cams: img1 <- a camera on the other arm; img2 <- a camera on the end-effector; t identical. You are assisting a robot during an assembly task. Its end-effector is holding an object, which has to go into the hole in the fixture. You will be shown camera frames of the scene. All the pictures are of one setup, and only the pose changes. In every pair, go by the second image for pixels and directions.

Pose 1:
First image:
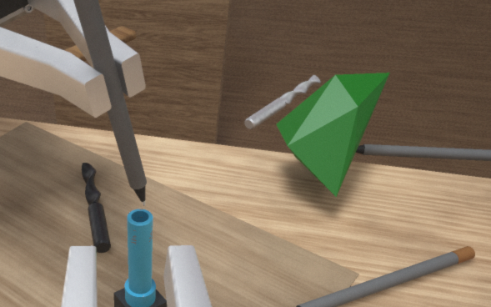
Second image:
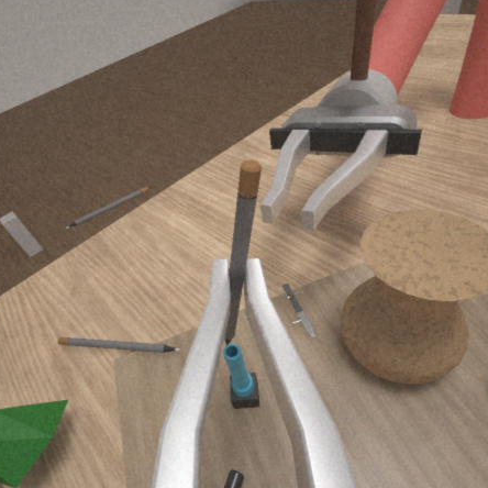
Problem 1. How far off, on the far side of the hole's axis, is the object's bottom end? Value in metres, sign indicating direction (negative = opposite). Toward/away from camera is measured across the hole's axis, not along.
0.0012

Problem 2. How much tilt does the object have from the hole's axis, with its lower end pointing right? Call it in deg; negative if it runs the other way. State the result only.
-13
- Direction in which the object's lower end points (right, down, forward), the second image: [-0.04, 0.69, 0.72]

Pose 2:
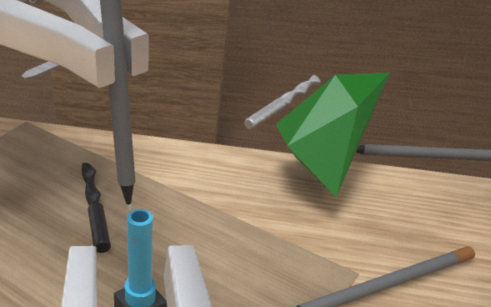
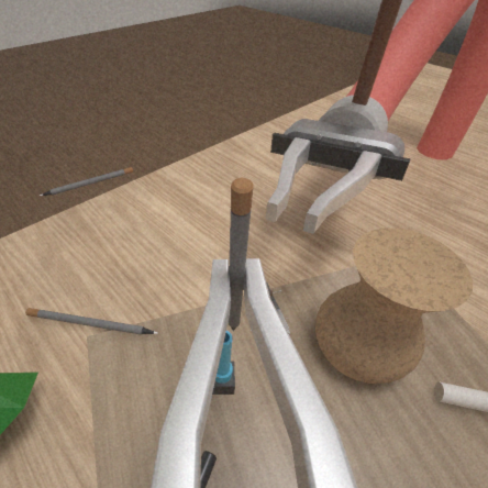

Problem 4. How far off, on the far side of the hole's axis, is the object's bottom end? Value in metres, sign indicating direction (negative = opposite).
0.0010

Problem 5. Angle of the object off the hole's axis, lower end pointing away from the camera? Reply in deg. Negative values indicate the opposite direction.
9

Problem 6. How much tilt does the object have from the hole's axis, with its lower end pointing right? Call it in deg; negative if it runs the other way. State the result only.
1
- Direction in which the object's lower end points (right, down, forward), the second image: [0.02, 0.56, 0.83]

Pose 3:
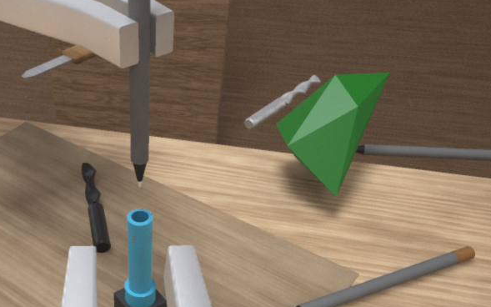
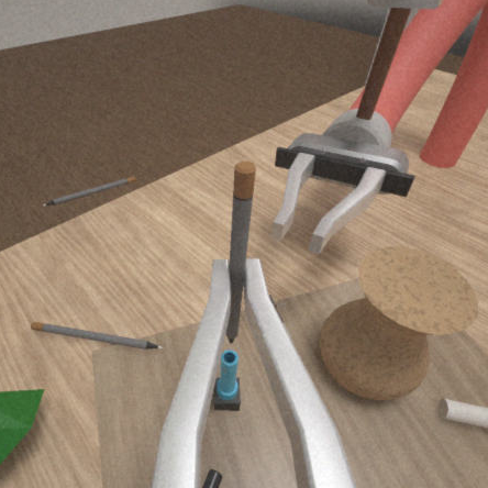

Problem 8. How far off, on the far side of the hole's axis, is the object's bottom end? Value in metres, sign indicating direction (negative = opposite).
0.0000

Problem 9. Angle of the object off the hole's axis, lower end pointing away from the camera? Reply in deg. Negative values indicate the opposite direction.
0

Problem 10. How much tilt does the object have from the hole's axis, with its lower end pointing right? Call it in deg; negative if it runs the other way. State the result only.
0
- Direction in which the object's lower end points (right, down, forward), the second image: [-0.01, 0.68, 0.73]

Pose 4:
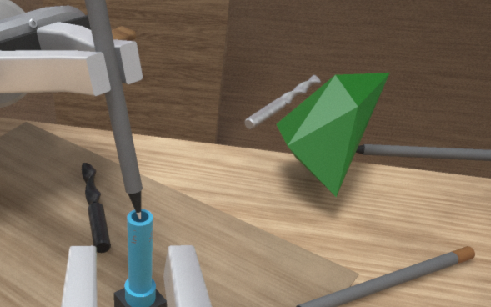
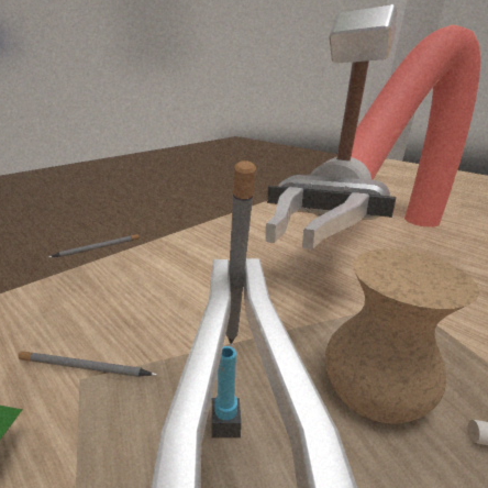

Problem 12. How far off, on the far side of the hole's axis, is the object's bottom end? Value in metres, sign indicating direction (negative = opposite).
0.0039

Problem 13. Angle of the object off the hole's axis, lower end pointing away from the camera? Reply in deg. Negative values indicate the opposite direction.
18

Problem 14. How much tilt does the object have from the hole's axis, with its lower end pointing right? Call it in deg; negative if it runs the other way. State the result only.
-2
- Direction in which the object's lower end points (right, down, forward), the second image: [-0.01, 0.68, 0.73]
